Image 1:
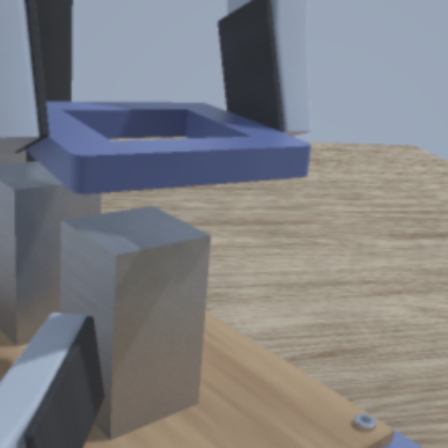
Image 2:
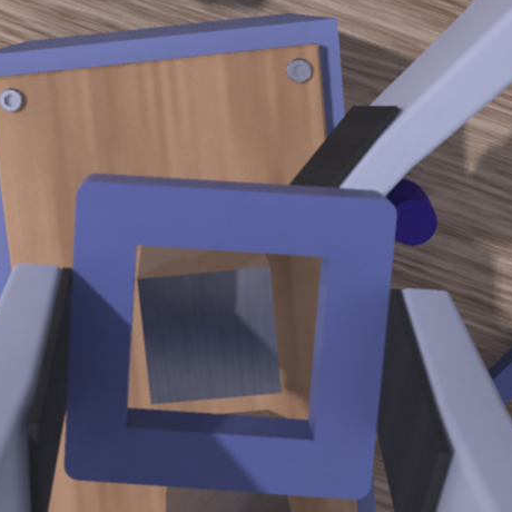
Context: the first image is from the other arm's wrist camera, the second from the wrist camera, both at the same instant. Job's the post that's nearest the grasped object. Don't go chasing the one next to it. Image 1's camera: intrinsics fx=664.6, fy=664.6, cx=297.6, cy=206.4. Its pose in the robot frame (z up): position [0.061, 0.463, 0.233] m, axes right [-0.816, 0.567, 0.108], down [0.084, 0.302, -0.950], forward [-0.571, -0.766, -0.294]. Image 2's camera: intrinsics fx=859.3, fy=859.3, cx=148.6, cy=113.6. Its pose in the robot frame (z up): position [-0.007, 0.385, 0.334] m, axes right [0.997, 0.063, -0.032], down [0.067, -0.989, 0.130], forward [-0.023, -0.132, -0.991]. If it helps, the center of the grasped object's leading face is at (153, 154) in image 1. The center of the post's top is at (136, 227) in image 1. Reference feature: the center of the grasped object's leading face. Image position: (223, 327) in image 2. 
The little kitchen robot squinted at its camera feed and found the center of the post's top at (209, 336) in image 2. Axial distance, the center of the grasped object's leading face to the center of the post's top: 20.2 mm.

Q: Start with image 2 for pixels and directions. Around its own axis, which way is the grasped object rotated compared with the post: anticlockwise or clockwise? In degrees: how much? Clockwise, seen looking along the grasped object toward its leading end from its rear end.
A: clockwise, 9.3 degrees
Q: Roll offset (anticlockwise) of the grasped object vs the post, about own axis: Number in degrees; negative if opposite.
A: -9.3
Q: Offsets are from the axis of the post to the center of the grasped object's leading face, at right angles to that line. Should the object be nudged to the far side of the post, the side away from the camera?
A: Yes
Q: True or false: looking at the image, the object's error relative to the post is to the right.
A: True
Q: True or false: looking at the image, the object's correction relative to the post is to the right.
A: False
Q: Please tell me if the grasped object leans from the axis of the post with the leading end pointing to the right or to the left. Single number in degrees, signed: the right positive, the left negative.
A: 0.0
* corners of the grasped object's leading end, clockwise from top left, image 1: (3, 132), (202, 127), (312, 177), (74, 196)
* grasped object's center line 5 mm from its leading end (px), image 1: (154, 131)
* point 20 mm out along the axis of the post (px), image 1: (139, 144)
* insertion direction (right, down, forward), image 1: [-0.11, 0.95, 0.29]
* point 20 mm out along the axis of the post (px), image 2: (214, 383)
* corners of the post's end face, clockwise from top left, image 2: (136, 278), (270, 266), (281, 393), (151, 404)
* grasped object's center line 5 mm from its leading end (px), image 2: (225, 339)
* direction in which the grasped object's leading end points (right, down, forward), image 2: [0.03, -0.13, 0.99]
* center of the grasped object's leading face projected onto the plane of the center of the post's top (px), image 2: (217, 286)
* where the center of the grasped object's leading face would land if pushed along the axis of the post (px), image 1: (149, 242)
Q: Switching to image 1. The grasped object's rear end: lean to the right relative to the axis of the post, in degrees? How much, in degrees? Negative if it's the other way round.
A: -0.1
